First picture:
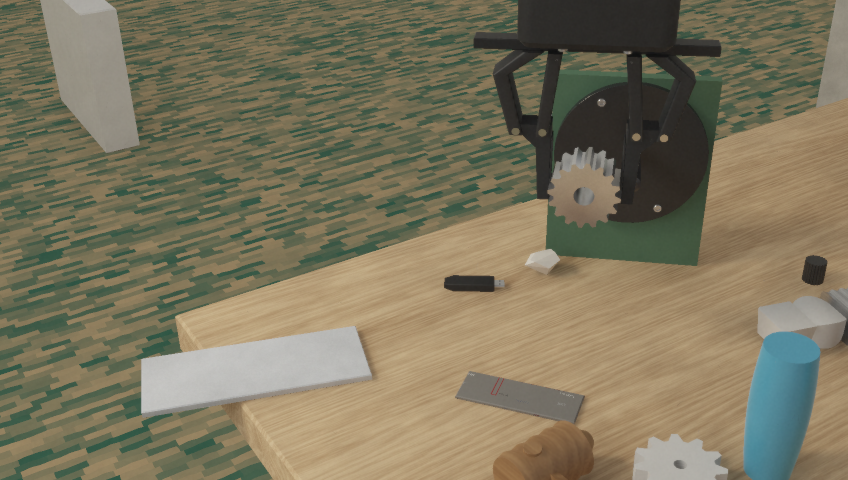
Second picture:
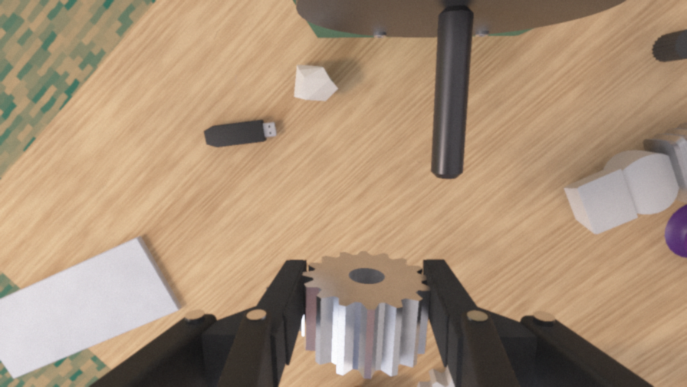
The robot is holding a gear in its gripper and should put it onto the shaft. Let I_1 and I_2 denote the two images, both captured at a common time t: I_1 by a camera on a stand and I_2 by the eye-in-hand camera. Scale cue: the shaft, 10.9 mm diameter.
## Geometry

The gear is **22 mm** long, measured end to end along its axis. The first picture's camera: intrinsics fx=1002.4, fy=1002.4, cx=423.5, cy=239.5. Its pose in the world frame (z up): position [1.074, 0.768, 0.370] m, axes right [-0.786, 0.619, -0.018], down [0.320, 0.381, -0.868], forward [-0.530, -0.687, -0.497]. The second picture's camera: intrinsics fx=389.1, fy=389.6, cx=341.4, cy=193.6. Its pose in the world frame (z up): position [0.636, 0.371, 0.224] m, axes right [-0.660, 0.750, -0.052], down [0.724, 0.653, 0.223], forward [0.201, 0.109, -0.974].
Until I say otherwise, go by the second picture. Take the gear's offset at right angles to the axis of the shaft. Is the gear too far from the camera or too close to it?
Too close to the camera, by 20.5 mm.

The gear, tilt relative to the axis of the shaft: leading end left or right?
Right

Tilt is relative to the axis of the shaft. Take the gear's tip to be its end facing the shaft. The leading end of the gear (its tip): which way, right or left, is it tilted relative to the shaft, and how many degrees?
Right, 2°

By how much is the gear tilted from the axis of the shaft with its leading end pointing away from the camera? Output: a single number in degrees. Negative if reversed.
-1

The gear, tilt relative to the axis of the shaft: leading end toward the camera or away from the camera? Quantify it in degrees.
Toward, 1 degree

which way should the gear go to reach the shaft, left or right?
right

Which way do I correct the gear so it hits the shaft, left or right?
right

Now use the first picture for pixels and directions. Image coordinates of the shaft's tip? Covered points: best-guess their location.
[631, 185]

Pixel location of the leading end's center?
[586, 178]

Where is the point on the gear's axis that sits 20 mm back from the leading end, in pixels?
[584, 194]

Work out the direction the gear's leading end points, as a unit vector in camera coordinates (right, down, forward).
[0.21, -0.50, 0.84]

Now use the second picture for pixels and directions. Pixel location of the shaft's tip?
[446, 177]

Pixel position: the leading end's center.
[366, 275]

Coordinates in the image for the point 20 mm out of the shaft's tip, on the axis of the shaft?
[443, 232]

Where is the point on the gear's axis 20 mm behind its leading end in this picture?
[363, 330]

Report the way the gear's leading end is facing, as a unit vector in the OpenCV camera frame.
[0.03, -0.97, -0.24]

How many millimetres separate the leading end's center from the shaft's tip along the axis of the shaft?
29.4 mm

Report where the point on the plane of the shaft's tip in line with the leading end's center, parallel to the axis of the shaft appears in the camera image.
[367, 186]

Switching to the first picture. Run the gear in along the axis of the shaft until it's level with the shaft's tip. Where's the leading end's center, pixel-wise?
[588, 157]
